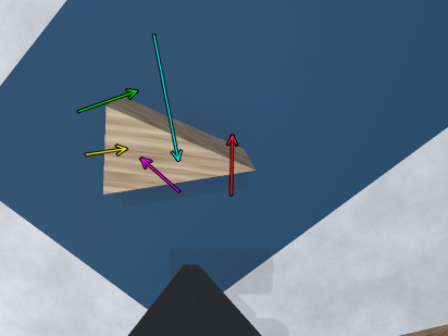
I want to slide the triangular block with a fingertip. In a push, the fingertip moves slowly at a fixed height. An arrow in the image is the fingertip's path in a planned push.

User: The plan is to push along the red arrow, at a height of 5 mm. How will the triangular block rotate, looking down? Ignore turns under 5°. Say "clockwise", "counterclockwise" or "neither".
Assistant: counterclockwise
